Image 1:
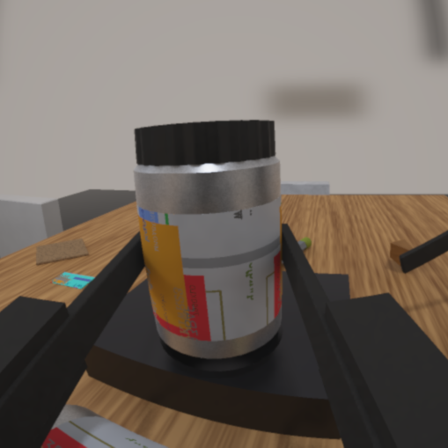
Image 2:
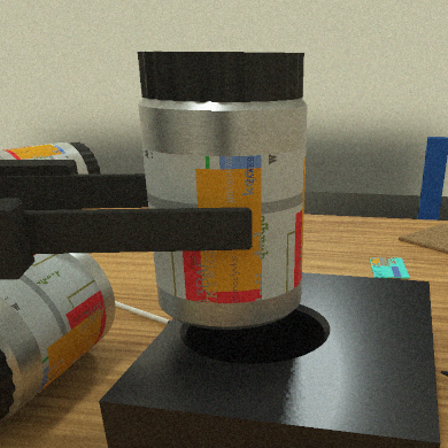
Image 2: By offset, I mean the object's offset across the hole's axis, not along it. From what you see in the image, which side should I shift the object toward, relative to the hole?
The right

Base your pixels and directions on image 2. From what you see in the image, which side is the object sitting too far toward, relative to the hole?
The left

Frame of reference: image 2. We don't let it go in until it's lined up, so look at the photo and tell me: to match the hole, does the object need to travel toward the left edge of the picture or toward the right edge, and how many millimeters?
Toward the right edge, 9.1 mm
